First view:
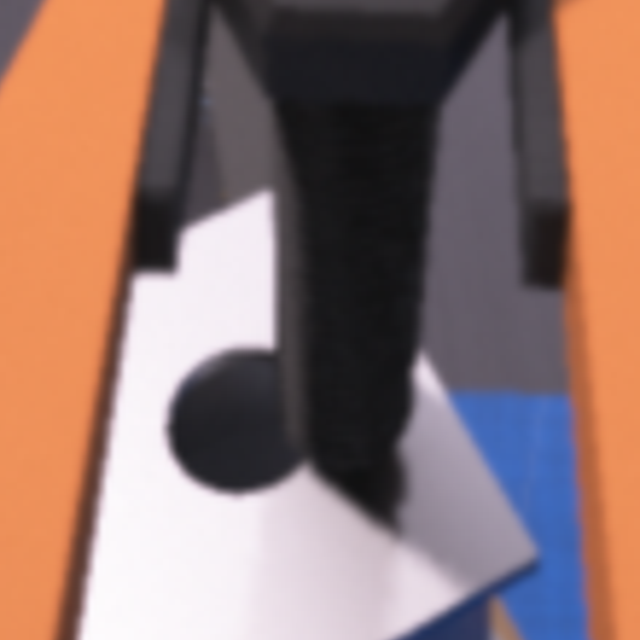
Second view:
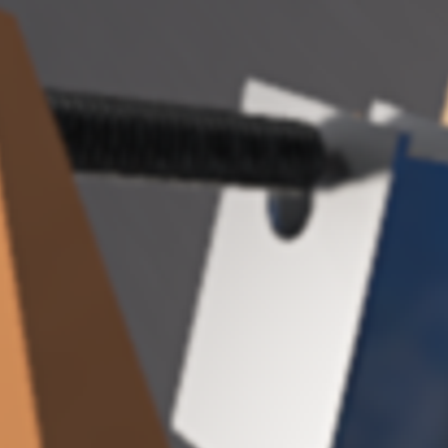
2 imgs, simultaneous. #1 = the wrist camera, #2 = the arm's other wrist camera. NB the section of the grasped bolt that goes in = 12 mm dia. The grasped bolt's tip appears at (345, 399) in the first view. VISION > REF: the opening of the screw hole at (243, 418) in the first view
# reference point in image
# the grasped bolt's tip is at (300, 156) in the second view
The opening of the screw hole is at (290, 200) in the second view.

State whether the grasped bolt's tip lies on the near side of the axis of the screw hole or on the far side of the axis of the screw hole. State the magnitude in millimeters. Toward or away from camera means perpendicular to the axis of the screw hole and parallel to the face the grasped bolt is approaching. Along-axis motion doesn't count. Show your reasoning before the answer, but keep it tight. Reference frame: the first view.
The first view: tip at (345, 399), screw hole at (243, 418)
The second view: tip at (300, 156), screw hole at (290, 200)
Let g be the gap along the axis, d the offset away from the first view's camera, and s the offset to the right in the first view
s ≈ 8.7 mm
In the first view it looks -0.1 mm out along the axis: 0.52 g + 0.86 d - 0.03 s = -0.1
In the second view it looks -0.9 mm out along the axis: 0.82 g + 0.49 d - 0.28 s = -0.9
Solving: g = 2.8 mm, d = -1.5 mm
Answer: near side, 1.5 mm

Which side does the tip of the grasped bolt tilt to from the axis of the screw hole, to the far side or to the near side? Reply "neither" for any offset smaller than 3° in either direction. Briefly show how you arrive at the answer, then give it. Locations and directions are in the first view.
Tip at (345, 399)
50 mm back along its center line: (355, 101)
If it were straight, that would be at (308, 2)
The difference has a component of 97.9 px to the near side
At about 11.6 px/mm, that's 97.9 / 11.6 = 8.4 mm
Its back end leans asin(8.4 / 50) = 10° that way, so its tip points to the far side
Answer: far side

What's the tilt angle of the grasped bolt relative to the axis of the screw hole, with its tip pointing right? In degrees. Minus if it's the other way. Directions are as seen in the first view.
-3
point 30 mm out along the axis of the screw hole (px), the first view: (213, 200)
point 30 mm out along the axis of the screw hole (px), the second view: (122, 175)
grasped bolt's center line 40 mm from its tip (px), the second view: (91, 135)
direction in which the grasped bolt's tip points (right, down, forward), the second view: [0.86, 0.13, 0.50]
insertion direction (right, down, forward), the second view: [0.92, 0.17, 0.34]
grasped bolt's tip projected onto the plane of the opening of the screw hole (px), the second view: (315, 159)
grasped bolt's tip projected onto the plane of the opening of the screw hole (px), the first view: (346, 418)

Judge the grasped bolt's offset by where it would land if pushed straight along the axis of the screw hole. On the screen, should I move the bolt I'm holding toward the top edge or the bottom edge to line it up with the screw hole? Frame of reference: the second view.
bottom

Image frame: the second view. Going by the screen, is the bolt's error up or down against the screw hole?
The error is up on the screen.

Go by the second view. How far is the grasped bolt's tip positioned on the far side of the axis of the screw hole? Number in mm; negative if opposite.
-5.4
